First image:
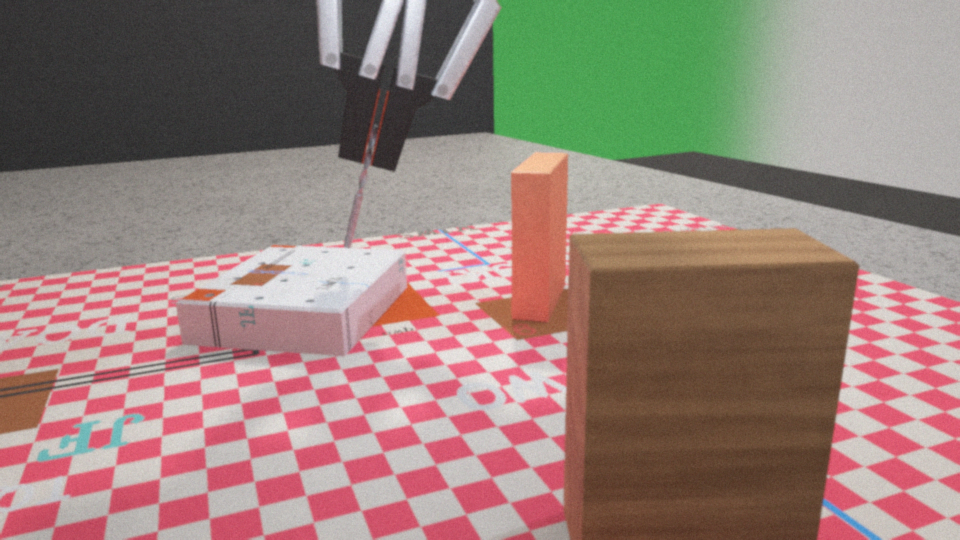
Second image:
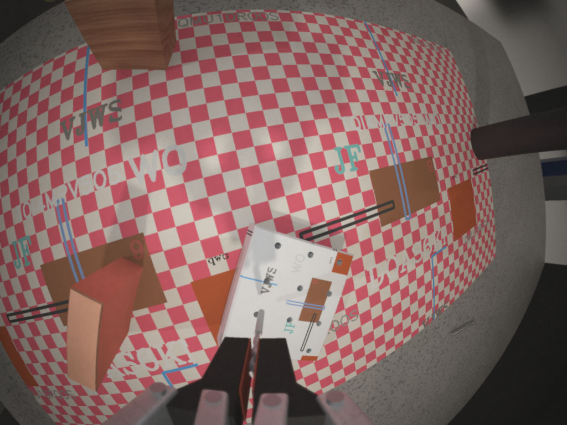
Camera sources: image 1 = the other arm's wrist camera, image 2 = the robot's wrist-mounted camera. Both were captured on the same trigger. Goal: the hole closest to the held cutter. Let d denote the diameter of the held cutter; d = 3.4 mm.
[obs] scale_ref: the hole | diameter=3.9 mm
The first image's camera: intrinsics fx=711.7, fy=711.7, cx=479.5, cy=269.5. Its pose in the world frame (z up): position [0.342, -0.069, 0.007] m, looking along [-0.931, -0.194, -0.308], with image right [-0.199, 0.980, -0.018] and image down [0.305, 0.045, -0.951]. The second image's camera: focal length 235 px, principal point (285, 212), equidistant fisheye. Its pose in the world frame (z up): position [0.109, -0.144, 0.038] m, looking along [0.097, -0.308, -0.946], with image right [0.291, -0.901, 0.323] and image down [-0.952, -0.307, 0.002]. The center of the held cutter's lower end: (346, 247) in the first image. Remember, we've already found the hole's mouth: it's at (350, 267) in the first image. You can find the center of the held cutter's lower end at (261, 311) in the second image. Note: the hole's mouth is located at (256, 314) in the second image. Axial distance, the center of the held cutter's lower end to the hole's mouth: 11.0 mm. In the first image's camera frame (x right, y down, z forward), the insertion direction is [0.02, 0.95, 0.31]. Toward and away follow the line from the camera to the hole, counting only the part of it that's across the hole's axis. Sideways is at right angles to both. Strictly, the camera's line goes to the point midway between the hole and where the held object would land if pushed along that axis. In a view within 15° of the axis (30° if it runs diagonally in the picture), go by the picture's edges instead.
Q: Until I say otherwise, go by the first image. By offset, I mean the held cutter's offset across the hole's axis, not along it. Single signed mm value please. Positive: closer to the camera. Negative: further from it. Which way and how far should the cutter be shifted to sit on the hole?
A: -6.6

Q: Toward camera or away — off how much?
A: 6.6 mm toward the camera.

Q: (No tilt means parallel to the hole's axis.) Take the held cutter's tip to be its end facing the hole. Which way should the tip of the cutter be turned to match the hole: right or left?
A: Right

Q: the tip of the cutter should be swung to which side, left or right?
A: right
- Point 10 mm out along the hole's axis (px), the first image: (348, 245)
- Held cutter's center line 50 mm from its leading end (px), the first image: (373, 133)
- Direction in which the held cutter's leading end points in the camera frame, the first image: [-0.27, 0.93, 0.26]
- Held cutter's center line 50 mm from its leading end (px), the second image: (253, 369)
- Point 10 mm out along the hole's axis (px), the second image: (260, 321)
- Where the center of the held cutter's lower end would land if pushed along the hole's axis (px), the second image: (257, 304)
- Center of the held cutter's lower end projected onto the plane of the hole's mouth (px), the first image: (348, 272)
